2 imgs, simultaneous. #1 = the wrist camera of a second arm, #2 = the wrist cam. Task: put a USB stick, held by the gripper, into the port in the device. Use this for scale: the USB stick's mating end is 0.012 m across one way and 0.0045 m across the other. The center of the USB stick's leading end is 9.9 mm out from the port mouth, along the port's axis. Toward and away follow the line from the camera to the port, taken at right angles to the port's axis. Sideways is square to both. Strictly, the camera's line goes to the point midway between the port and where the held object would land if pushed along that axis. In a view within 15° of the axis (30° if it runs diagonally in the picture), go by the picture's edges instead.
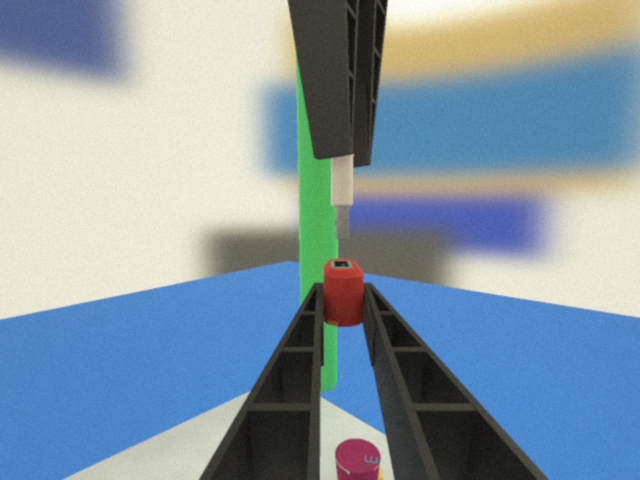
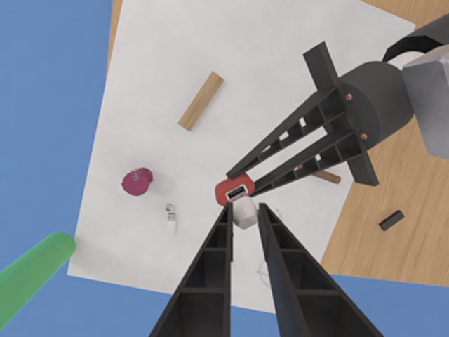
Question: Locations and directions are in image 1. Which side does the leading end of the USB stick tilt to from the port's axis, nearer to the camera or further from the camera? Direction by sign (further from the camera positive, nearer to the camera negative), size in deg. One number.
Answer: 0
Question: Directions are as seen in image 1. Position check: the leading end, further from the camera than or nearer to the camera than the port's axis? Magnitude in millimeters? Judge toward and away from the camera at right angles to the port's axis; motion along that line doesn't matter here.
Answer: further, 0.3 mm
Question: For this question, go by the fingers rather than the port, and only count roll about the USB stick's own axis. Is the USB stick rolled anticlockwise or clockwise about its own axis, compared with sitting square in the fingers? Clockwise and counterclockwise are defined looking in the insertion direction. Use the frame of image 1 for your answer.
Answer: anticlockwise
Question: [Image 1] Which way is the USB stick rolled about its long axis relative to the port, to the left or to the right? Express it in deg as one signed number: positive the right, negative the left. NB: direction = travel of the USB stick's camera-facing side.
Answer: 0
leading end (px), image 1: (341, 237)
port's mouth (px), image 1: (341, 264)
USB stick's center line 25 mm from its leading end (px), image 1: (341, 170)
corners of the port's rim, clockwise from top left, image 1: (333, 261), (347, 261), (349, 267), (334, 267)
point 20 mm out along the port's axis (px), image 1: (341, 210)
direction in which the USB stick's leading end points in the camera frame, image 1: [0.00, 0.99, 0.10]
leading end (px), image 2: (238, 197)
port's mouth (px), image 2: (236, 193)
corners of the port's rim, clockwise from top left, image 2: (227, 194), (243, 185), (246, 191), (230, 200)
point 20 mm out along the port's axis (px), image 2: (241, 203)
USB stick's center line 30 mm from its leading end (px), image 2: (246, 216)
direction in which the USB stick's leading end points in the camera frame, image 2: [-0.09, -0.20, 0.98]
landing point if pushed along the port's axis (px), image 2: (236, 193)
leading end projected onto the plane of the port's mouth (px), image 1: (341, 263)
